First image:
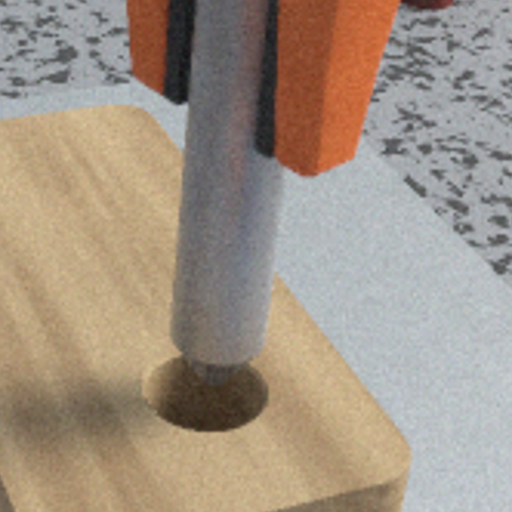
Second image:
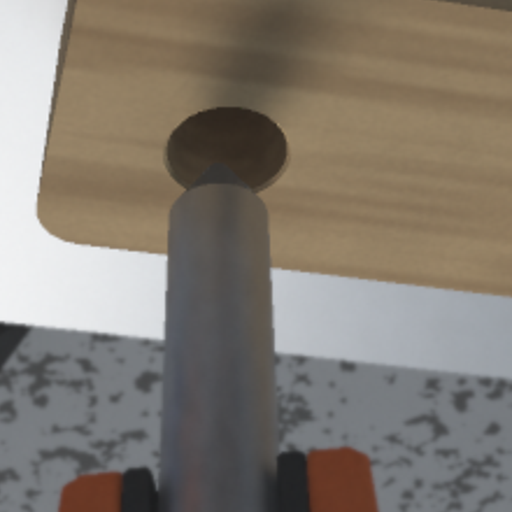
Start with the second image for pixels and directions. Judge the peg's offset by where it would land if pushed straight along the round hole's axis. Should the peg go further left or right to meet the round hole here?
right
